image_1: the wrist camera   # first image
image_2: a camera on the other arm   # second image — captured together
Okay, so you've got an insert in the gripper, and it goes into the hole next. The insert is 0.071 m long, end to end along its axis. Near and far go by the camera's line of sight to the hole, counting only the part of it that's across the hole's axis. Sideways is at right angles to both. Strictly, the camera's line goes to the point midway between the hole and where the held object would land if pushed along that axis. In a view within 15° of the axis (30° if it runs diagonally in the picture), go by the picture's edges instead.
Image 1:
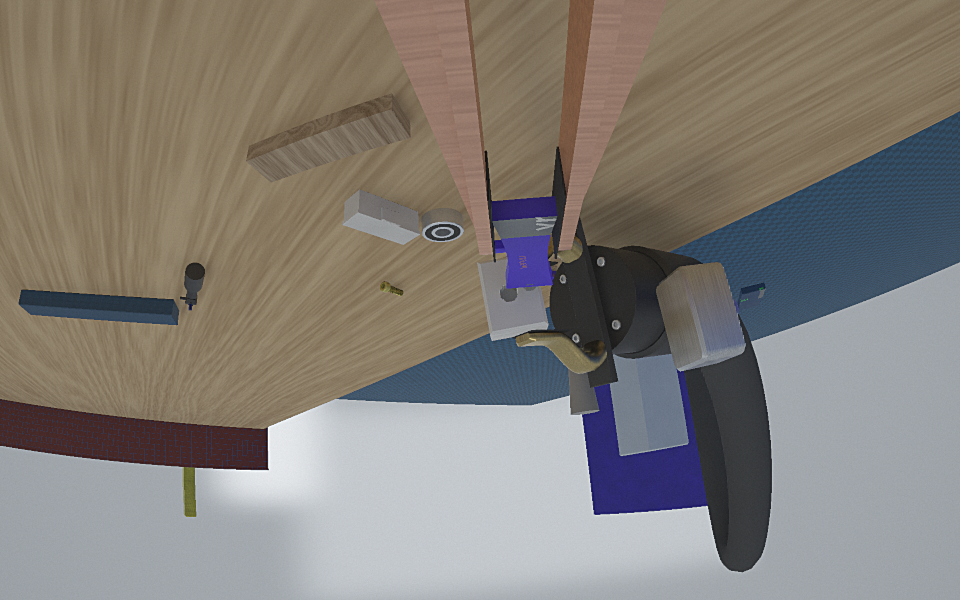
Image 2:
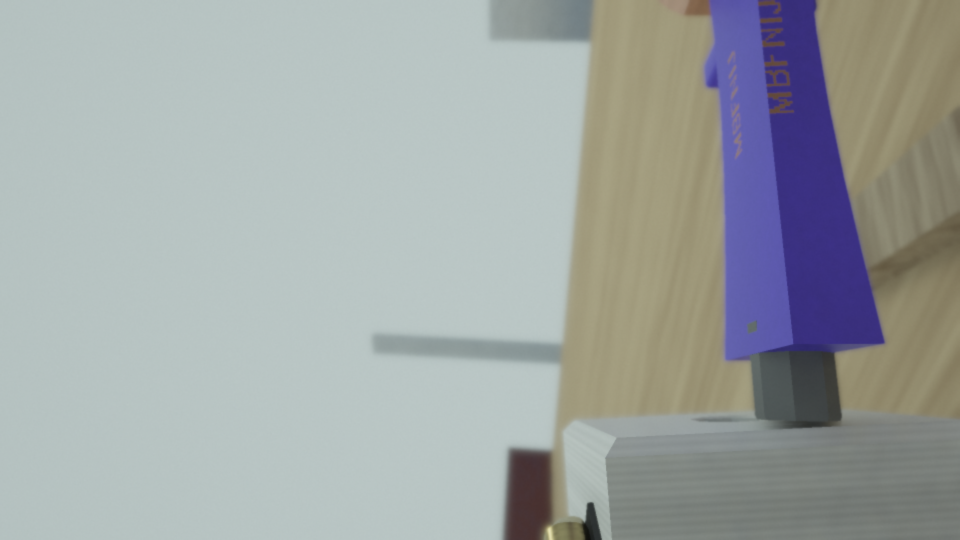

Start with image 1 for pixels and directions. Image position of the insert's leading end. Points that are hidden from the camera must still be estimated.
[529, 283]
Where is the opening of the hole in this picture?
[508, 292]
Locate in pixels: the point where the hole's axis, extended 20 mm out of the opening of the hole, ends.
[508, 279]
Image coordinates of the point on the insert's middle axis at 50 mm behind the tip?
[525, 236]
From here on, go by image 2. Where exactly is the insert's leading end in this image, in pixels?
[797, 420]
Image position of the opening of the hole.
[731, 418]
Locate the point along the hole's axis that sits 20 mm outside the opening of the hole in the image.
[709, 236]
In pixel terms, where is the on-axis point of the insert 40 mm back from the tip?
[758, 30]
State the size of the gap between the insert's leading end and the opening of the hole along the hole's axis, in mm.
0.4 mm
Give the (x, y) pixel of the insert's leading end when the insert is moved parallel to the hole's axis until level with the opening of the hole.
[798, 424]
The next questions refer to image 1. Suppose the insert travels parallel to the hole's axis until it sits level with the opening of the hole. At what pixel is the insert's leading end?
[529, 284]
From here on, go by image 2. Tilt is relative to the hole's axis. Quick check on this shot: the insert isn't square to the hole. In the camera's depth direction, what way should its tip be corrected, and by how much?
Away from the camera, 3°
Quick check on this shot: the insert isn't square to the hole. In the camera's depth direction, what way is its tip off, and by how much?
Toward the camera, 3°
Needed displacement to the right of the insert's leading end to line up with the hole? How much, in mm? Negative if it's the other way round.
-5.9
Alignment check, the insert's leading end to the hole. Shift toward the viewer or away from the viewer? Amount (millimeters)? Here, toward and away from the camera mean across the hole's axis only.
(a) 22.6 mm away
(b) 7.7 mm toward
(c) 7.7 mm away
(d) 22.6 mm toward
c
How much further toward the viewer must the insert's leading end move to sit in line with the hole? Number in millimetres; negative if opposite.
-7.7
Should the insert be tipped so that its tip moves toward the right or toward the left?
Its tip should move toward the right.
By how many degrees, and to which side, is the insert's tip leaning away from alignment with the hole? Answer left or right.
2 degrees, left
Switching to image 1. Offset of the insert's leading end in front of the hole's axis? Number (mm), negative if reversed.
-4.1
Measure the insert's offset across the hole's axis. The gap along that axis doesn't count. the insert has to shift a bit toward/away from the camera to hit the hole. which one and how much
toward, 4.1 mm
